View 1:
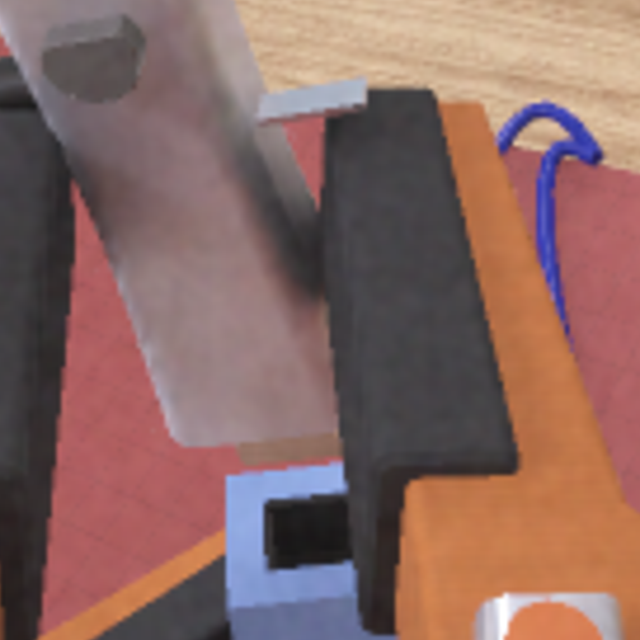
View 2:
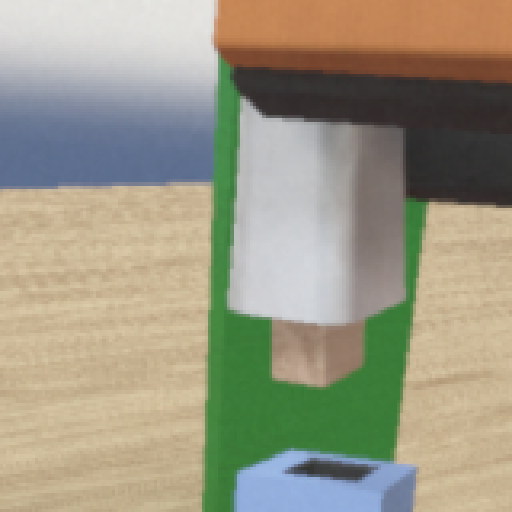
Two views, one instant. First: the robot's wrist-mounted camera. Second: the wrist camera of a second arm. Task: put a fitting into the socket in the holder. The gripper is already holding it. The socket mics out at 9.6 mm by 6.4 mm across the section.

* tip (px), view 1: (298, 436)
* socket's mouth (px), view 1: (326, 528)
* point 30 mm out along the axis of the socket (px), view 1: (292, 249)
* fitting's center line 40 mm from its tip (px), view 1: (130, 37)
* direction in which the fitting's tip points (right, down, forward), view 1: [0.27, 0.81, 0.52]
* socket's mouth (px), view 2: (333, 469)
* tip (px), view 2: (318, 373)
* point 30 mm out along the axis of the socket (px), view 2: (360, 140)
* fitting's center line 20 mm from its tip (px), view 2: (324, 145)
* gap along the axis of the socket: 9 mm
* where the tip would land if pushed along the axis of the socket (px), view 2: (310, 469)
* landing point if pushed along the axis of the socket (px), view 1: (308, 512)
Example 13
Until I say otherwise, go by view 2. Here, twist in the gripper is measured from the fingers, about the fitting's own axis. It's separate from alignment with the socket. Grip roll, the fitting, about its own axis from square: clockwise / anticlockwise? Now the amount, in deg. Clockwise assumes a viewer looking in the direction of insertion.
clockwise, 10 degrees
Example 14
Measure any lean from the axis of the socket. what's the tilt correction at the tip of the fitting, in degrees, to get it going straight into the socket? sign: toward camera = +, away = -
+11°
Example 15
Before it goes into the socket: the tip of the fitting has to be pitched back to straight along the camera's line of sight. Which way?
Toward the lens
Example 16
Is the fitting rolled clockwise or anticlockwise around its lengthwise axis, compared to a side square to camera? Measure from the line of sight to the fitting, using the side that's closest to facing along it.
clockwise
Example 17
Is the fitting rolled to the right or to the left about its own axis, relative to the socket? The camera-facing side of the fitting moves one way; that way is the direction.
left
